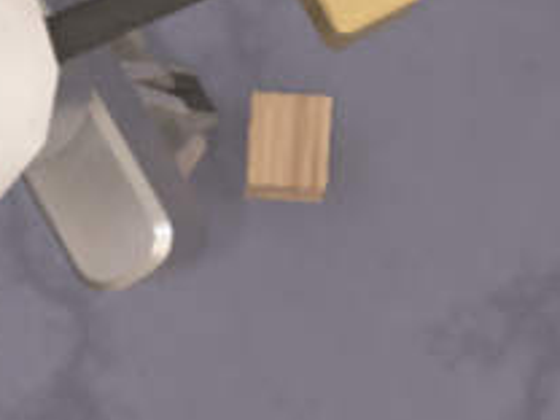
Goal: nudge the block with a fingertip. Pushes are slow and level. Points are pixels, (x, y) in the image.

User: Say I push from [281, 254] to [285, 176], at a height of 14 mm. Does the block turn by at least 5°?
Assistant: No
